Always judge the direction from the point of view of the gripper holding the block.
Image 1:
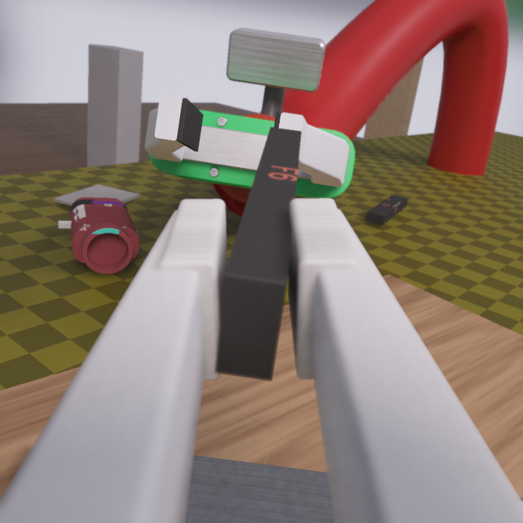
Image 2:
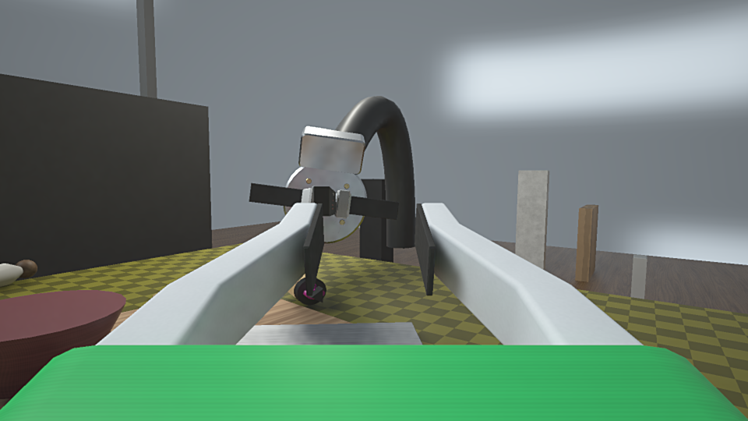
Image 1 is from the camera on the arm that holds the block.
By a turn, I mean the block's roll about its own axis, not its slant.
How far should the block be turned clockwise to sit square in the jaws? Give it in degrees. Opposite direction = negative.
-7
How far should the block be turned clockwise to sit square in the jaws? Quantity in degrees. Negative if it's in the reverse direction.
-7
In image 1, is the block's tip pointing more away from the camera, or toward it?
Away
